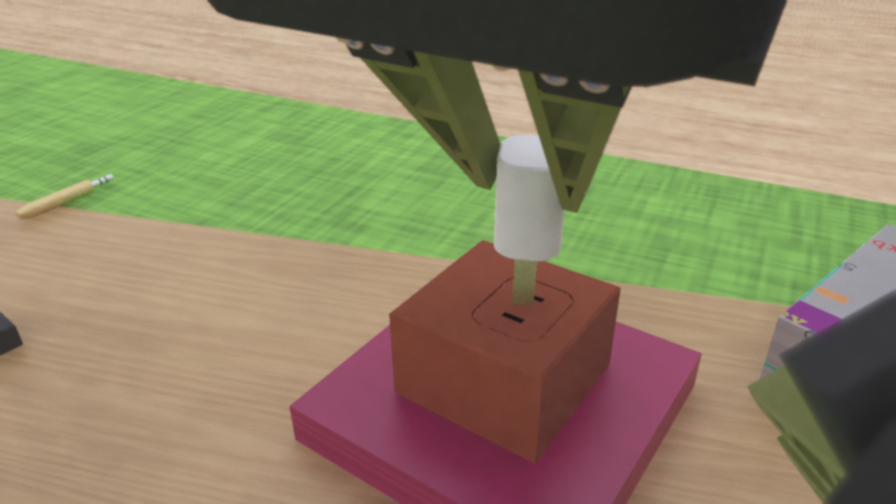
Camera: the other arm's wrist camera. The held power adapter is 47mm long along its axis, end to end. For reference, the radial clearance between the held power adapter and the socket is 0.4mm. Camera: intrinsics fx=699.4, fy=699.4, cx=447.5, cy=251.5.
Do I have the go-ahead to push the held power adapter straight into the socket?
No. Turn the held power adapter 26 deg clockwise, as seen from its top. Then guide it straight in.
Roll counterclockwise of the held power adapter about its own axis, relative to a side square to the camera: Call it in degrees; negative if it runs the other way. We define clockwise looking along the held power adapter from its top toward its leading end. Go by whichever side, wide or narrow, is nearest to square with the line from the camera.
-1
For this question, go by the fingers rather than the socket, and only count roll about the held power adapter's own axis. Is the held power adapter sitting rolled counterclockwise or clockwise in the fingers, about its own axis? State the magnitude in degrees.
22 deg counterclockwise
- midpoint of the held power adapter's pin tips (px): [524, 292]
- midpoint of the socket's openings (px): [523, 307]
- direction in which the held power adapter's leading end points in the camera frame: [0.00, 0.85, 0.53]
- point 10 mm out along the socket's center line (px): [524, 280]
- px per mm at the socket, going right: 3.3
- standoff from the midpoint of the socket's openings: 5.6 mm
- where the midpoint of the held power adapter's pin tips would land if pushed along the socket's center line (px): [523, 306]
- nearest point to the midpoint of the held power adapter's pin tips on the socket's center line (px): [524, 292]
